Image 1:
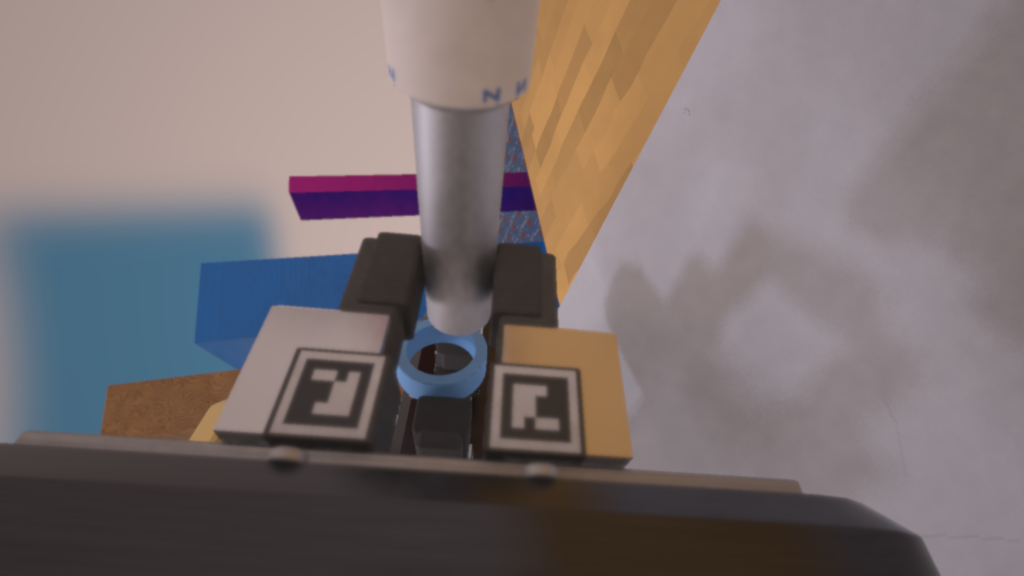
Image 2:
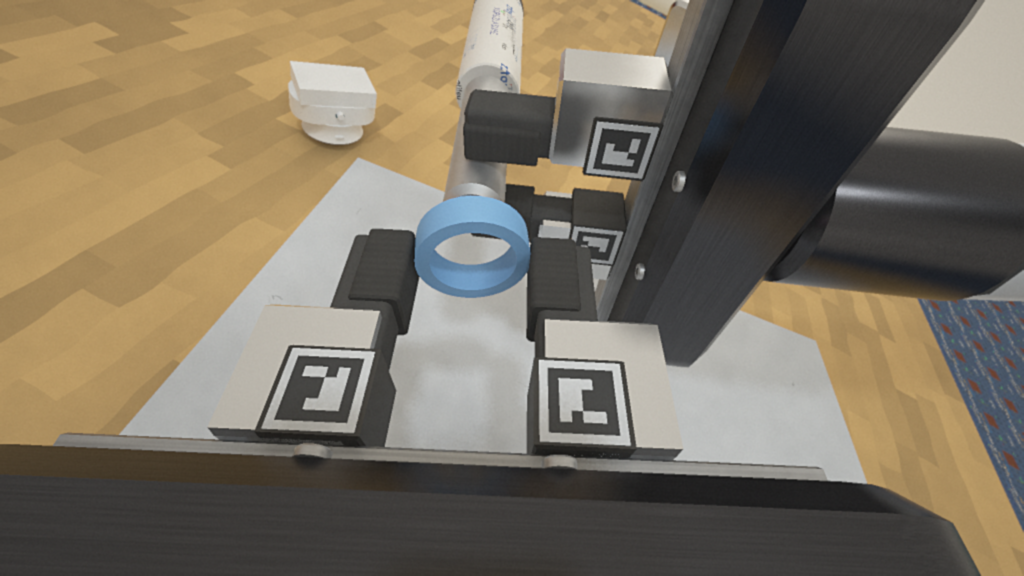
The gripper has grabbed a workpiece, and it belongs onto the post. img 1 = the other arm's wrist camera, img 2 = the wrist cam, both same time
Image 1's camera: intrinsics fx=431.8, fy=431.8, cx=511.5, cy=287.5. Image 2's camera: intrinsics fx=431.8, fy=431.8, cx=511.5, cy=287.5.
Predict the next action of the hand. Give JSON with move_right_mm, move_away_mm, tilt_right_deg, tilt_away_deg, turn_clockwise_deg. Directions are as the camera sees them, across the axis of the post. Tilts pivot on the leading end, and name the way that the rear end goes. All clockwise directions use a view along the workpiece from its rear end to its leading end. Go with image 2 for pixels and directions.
{"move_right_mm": -0.7, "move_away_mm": 5.2, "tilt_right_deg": -7, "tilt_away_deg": 0, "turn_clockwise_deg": 0}
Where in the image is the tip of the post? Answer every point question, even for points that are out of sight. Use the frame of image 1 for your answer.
(459, 314)
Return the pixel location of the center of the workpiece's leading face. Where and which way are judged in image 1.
(441, 348)
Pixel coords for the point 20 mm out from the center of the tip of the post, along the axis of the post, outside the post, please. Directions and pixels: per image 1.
(459, 356)
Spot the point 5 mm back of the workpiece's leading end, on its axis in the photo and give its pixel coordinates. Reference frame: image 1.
(441, 359)
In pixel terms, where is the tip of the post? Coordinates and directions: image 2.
(472, 212)
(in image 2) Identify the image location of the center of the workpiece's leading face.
(472, 237)
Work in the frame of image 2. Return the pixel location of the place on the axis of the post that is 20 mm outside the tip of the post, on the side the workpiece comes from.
(465, 267)
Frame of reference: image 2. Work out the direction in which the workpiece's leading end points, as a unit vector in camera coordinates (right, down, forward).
[-0.09, -0.79, 0.60]
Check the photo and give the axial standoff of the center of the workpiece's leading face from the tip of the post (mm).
15
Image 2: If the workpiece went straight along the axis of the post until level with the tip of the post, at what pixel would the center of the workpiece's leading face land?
(477, 198)
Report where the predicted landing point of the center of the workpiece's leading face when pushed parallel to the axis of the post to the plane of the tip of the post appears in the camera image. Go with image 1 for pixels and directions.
(440, 317)
